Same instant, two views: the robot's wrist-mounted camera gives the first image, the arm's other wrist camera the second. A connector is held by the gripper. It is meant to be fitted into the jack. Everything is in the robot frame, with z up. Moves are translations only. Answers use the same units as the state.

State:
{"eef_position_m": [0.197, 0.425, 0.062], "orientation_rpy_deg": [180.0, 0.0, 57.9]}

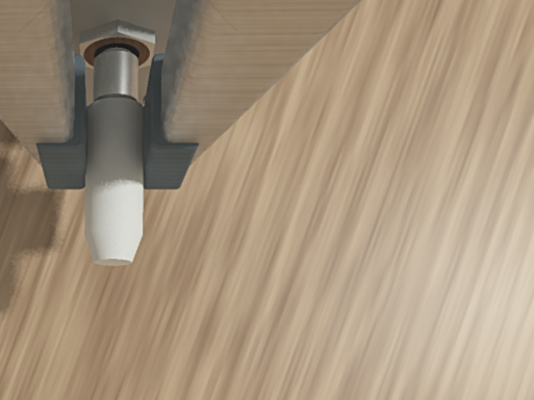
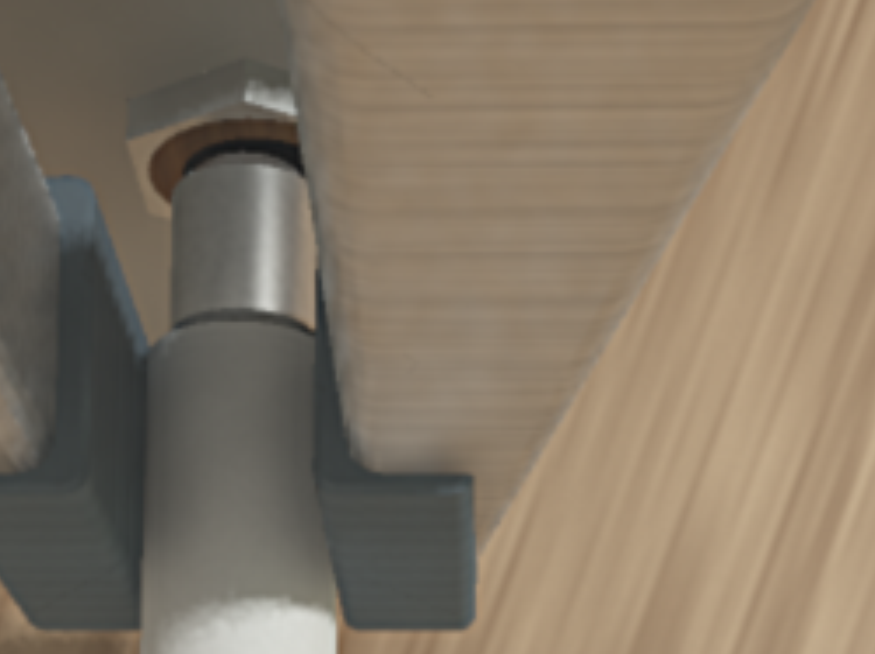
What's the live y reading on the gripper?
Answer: 0.425
